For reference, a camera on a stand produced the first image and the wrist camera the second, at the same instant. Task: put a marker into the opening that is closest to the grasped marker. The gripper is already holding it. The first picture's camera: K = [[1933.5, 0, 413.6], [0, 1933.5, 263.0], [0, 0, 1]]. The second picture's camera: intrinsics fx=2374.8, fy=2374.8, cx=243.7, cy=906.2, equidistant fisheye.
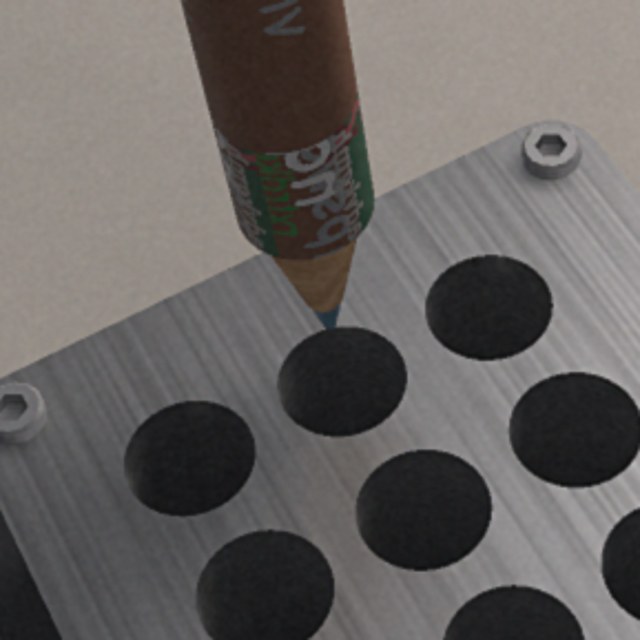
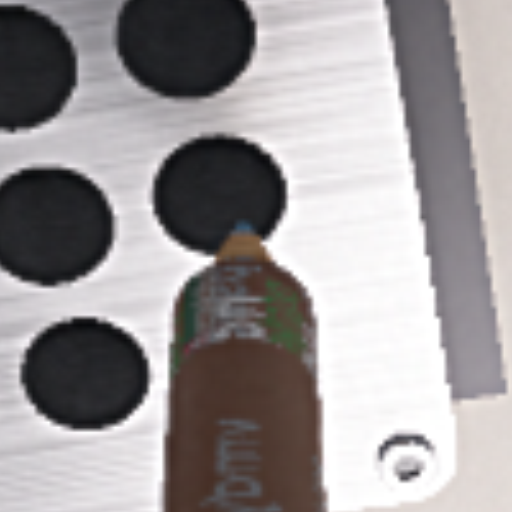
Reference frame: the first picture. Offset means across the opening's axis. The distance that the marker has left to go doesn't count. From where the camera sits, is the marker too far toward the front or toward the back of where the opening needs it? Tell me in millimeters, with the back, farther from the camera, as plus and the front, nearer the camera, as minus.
+2 mm
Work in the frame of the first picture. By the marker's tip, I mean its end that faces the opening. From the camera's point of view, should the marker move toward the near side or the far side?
Toward the near side.
